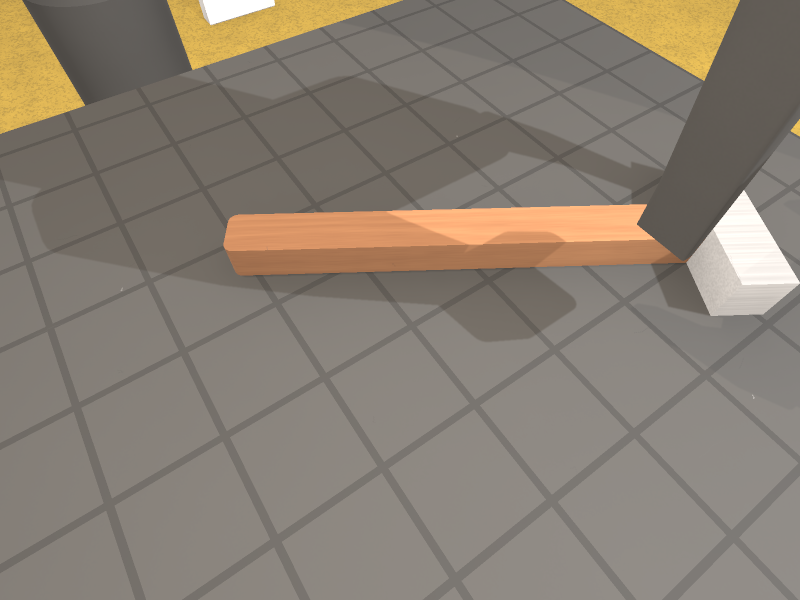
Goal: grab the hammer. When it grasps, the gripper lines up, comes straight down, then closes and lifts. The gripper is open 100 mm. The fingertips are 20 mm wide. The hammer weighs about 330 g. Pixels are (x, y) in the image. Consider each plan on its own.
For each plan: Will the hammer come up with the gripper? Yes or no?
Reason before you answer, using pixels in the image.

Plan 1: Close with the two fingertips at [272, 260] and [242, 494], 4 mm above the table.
Way in: a finger hits the hammer at [242, 240].
Answer: No

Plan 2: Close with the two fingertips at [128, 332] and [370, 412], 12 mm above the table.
Way in: clear.
Between the pads: nothing. They close 35 mm to the side of it.
Answer: No
